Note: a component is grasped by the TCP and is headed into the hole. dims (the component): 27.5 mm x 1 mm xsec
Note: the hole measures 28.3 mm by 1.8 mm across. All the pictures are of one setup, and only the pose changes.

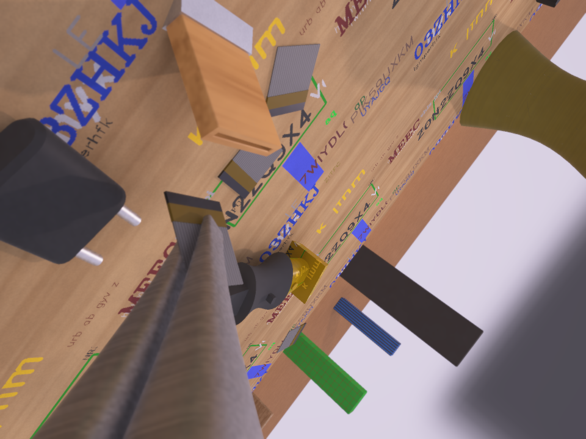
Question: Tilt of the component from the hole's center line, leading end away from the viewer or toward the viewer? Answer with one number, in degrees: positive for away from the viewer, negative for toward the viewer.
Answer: 1.7
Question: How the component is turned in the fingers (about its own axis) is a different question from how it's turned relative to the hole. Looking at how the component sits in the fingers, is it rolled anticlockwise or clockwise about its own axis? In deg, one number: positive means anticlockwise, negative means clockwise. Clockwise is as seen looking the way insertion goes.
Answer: 11.6
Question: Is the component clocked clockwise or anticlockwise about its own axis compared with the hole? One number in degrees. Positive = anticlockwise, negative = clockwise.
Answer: -5.1
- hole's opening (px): (245, 143)
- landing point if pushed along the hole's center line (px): (187, 177)
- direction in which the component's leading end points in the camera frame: [-0.31, -0.92, 0.24]

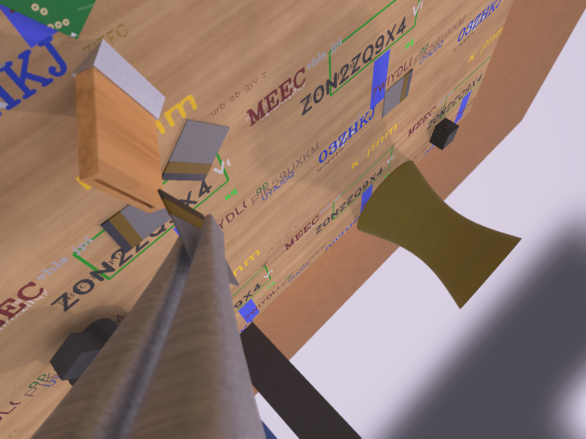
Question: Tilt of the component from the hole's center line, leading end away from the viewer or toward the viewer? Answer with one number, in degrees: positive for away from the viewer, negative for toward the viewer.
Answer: 11.0
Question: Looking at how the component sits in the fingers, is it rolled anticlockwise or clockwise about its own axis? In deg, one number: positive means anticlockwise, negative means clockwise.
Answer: -0.2
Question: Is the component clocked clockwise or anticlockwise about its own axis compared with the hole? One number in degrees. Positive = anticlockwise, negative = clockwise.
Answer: 0.0
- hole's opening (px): (126, 195)
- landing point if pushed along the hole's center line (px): (181, 194)
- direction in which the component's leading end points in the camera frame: [-0.49, -0.78, 0.40]

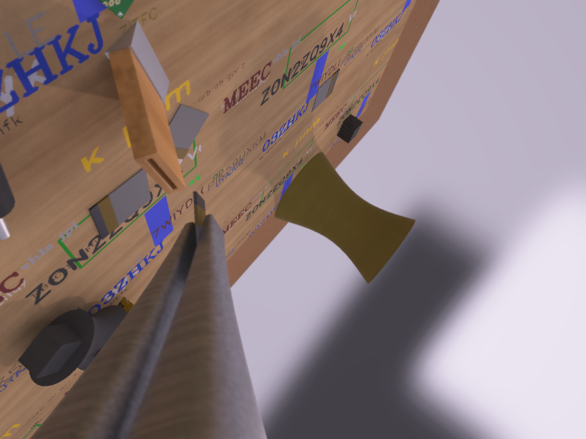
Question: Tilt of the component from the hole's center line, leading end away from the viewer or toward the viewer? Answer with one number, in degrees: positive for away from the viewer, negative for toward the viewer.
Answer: -13.8
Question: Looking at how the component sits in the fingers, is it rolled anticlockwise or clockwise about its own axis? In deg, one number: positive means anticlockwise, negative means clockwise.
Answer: -19.3
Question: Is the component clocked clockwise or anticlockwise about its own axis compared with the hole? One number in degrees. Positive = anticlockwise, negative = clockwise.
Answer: -5.1
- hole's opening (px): (163, 175)
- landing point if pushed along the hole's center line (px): (191, 167)
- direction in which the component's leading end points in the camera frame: [-0.07, -1.00, 0.05]

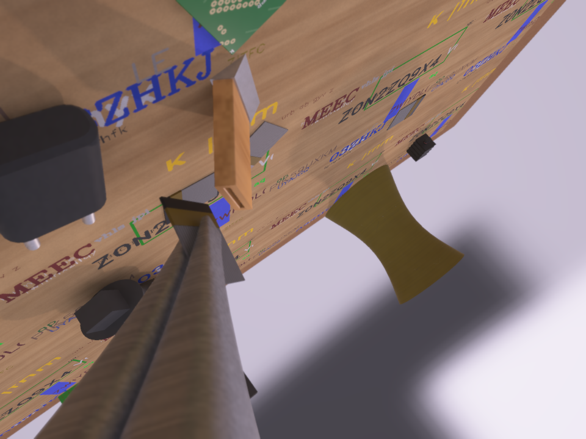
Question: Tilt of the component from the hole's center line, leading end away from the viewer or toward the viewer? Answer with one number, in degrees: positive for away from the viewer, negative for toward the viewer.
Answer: 5.8
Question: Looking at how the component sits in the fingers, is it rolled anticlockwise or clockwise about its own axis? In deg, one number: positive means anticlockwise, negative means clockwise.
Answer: 5.7
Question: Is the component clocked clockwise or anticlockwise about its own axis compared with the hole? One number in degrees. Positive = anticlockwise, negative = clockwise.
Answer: 17.5
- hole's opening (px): (235, 199)
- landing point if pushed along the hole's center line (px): (185, 193)
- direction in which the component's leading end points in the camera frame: [-0.46, -0.86, 0.21]

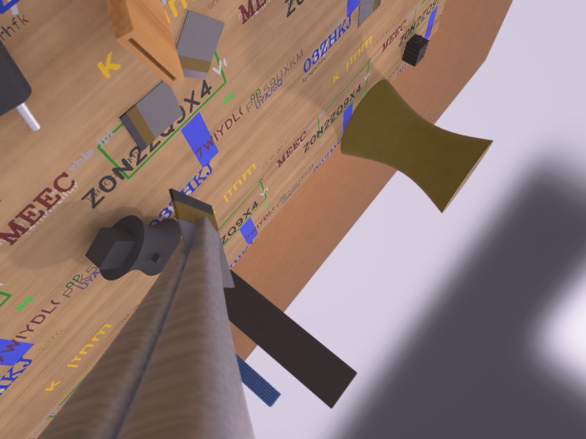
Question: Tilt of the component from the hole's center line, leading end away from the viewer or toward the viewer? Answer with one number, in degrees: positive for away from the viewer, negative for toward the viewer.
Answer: 0.0
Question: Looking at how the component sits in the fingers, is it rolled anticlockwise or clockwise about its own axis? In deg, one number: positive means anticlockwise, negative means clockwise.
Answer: 0.0
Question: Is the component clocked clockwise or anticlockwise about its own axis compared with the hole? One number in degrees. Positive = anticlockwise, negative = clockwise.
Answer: 0.0
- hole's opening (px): (153, 61)
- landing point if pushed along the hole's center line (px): (153, 61)
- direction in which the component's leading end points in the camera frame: [-0.31, -0.92, 0.24]

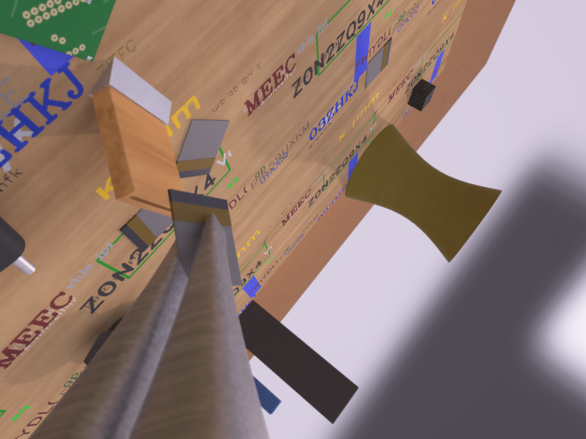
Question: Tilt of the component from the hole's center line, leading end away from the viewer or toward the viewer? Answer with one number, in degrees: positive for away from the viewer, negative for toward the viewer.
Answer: -3.0
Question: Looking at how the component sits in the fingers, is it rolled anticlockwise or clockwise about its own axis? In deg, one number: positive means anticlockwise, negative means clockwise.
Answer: 15.1
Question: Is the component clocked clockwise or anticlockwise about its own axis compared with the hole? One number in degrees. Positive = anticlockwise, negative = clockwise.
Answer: 15.1
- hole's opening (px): (156, 206)
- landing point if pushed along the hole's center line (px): (197, 188)
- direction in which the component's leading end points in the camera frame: [-0.21, -0.95, 0.21]

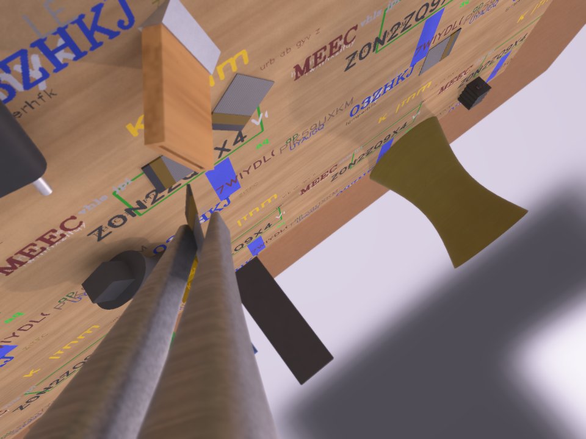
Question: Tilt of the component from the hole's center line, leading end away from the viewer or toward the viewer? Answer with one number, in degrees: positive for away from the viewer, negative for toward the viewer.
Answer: 8.6
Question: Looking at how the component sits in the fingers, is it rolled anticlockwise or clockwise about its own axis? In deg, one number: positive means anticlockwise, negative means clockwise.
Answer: -31.2
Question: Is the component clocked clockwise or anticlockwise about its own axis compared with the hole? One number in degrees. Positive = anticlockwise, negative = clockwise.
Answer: -31.2
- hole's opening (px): (183, 158)
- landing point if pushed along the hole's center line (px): (185, 161)
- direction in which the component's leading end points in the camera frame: [-0.31, -0.92, 0.24]

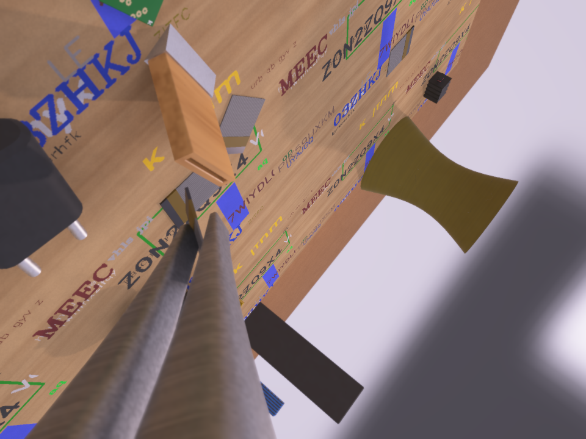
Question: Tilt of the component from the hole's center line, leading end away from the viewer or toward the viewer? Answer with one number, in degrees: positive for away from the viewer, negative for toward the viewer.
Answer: -4.4
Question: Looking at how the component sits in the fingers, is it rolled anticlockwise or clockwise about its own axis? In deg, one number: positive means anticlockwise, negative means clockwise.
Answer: -28.4
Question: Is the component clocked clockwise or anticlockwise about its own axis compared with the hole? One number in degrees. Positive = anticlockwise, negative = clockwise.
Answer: -28.5
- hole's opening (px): (208, 171)
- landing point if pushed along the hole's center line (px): (179, 175)
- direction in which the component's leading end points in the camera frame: [-0.32, -0.93, 0.17]
